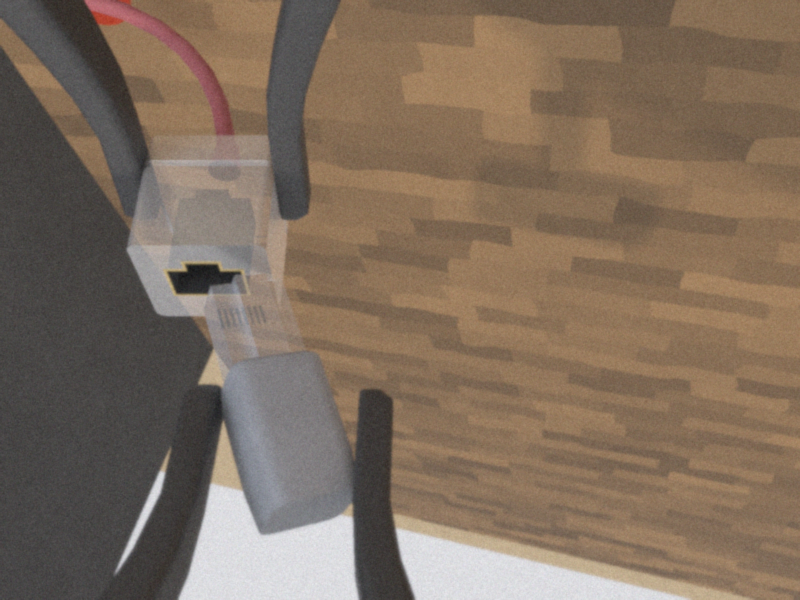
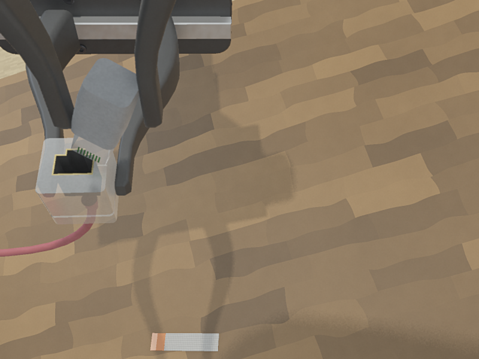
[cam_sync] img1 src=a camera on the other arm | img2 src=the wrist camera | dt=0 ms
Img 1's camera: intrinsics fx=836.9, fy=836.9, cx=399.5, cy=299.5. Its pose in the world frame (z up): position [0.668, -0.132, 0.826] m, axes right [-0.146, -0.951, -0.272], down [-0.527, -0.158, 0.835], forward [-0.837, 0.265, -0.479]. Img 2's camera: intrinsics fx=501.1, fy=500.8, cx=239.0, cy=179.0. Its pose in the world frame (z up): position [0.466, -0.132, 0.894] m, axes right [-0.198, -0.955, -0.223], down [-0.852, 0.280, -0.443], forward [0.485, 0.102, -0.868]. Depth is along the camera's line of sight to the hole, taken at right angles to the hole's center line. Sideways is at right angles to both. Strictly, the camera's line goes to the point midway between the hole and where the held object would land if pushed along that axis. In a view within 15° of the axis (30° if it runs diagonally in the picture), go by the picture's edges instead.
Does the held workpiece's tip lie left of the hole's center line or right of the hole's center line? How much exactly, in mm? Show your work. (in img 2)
Leading end at (92, 150), hole at (73, 164)
Gap along the axis ≈ 3.9 mm
Pushed straight in, it lands at (94, 156)
Its miss has a component of 22.5 px right
Scale that way ≈ 3.18 px/mm
Offset = 22.5 / 3.18 = 7.1 mm
Final answer: right, 7.1 mm

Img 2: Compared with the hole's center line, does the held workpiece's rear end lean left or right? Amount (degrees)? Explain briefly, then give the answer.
Leading end at (92, 150)
30 mm back along its center line: (108, 97)
If it were straight, that would be at (69, 88)
The difference has a component of 32.6 px right
At about 3.78 px/mm, that's 32.6 / 3.78 = 8.6 mm
Its rear end leans asin(8.6 / 30) = 17° that way, so its leading end points left
Final answer: right, 17°

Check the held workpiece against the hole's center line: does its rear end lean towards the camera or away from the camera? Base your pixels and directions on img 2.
towards

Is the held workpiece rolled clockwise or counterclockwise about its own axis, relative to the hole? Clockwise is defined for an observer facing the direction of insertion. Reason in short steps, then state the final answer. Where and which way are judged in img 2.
Across its leading end, its midline runs from (75, 142) to (109, 158)
Matched to the hole, that would run from (73, 147) to (110, 153)
So it's rolled about 21° clockwise
Final answer: clockwise
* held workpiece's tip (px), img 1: (242, 293)
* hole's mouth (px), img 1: (207, 282)
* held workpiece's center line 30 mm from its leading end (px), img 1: (295, 466)
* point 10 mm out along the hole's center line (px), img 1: (200, 335)
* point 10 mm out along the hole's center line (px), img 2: (65, 147)
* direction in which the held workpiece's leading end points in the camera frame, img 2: [-0.39, 0.43, 0.82]
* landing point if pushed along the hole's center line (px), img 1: (244, 273)

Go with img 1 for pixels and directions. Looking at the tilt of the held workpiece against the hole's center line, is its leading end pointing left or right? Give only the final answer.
left

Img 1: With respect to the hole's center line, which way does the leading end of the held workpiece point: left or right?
left

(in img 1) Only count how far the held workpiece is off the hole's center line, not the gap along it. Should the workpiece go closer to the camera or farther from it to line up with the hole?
Farther

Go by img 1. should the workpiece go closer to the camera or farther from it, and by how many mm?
farther from the camera, 4.3 mm

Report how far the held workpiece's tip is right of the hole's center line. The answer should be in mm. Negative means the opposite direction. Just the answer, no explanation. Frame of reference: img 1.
5.6

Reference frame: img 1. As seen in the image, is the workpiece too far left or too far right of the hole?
Too far right
